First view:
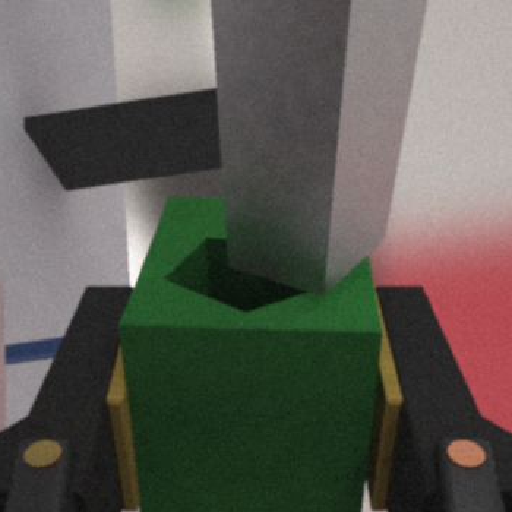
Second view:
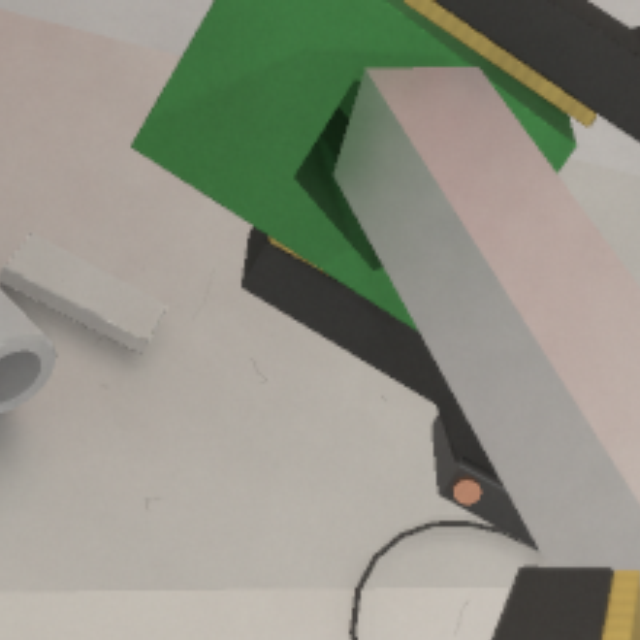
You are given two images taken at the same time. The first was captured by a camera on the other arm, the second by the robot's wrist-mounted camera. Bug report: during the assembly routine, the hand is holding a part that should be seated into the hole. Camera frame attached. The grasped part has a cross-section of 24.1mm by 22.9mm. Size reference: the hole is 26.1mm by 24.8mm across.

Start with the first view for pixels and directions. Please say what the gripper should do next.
Tilt the part's back end 21.1° further from the camera, pivoting on its leading end. Roll it 15.2° clockwise, as seen from its back end. Move the part 8 mm to the left. Then push it straight in.
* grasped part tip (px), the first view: [300, 234]
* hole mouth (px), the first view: [250, 268]
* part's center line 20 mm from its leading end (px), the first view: [306, 124]
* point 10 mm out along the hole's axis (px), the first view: [250, 208]
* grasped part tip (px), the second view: [422, 143]
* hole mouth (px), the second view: [395, 178]
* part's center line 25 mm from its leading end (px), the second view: [482, 236]
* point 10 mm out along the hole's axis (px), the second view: [393, 199]
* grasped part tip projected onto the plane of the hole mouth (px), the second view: [423, 132]
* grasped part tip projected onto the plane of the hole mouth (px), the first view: [299, 268]
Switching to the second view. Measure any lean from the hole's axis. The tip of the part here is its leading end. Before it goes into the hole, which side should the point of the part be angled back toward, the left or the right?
It should be angled back toward the right.
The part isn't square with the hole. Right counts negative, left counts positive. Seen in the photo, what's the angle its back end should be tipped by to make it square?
16.0°
